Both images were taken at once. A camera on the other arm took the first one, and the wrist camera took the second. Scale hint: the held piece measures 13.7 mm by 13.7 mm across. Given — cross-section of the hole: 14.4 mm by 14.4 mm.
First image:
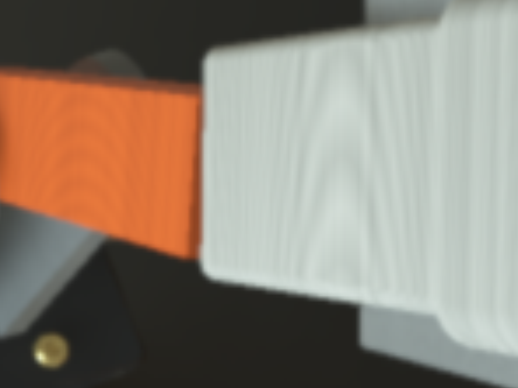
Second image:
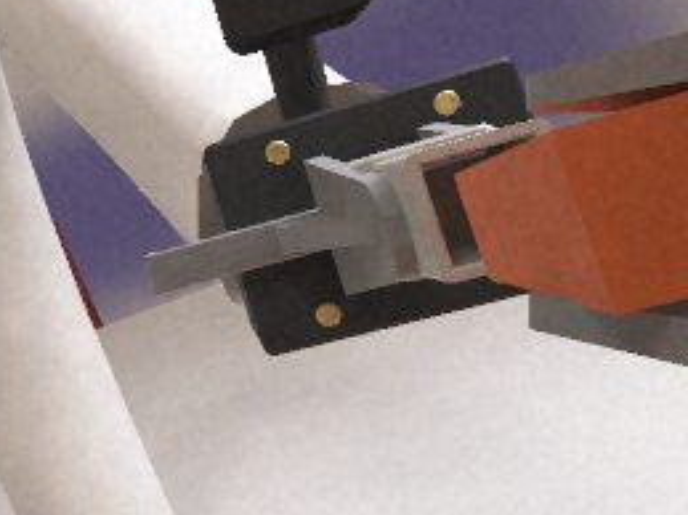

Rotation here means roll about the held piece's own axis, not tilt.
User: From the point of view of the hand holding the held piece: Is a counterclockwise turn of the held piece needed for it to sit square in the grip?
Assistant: No
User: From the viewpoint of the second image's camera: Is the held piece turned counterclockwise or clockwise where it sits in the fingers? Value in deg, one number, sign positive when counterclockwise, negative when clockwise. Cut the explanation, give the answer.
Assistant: +16.3
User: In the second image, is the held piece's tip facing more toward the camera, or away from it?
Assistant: Away
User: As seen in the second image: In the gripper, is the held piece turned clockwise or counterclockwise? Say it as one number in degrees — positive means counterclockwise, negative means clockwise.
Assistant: +16.3
